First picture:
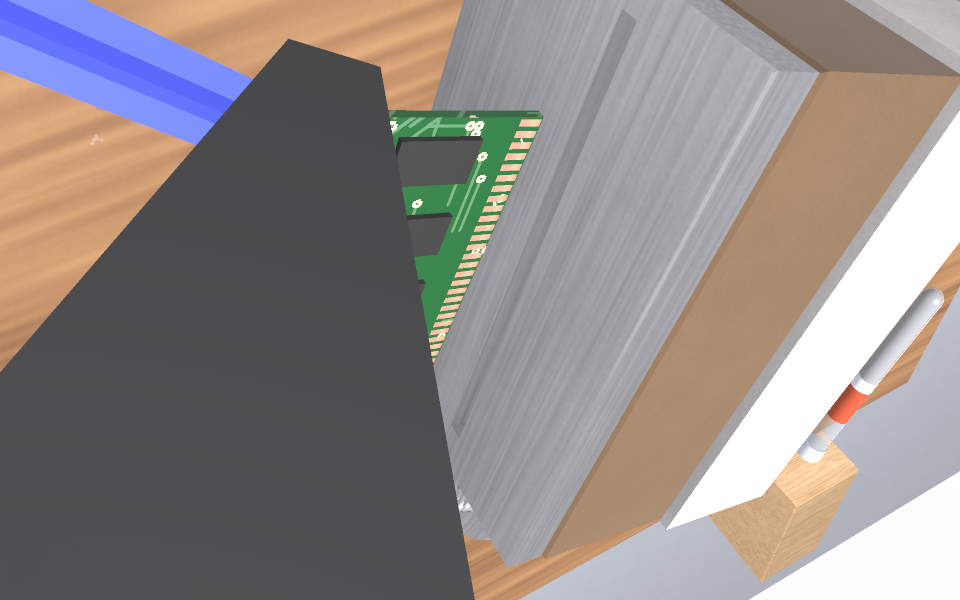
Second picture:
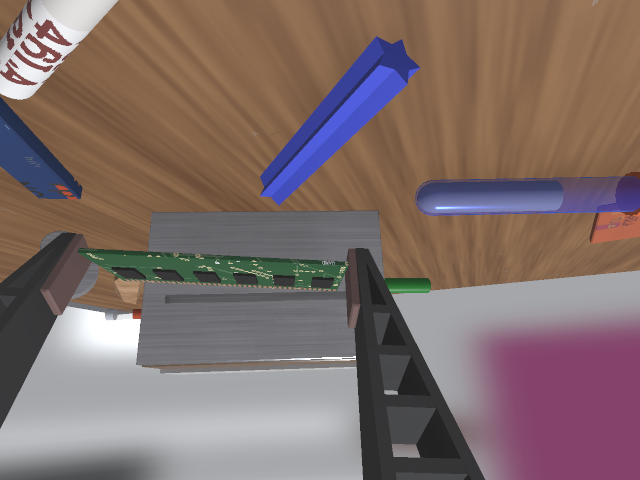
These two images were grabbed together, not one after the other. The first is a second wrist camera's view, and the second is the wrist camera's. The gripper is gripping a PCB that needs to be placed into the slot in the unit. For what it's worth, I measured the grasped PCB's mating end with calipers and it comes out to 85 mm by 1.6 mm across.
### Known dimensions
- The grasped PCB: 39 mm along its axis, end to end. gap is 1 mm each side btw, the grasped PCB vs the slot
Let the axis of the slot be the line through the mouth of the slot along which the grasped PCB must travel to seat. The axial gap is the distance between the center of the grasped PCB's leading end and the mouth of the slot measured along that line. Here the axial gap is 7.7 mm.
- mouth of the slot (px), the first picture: (527, 259)
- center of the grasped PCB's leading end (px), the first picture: (452, 316)
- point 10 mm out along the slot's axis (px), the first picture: (477, 265)
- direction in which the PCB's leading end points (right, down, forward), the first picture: [0.83, -0.11, 0.55]
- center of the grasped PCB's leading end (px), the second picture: (231, 284)
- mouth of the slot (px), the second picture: (270, 296)
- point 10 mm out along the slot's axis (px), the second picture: (269, 292)
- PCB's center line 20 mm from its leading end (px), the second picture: (224, 272)
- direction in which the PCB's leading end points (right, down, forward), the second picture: [-0.06, 0.32, 0.94]
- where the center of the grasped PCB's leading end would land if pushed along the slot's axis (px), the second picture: (234, 288)
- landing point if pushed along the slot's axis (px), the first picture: (488, 311)
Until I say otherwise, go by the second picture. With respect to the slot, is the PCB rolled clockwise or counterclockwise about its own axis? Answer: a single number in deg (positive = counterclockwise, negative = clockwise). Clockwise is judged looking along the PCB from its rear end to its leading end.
-4
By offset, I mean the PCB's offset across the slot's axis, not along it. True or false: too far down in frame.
False
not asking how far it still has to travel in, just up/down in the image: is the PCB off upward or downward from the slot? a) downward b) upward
b
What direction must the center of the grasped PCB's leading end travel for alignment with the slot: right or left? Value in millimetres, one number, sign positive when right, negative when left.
15
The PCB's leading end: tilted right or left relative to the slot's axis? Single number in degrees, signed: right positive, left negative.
0
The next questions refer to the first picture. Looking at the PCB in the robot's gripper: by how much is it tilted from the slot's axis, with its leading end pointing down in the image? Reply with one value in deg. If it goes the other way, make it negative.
0
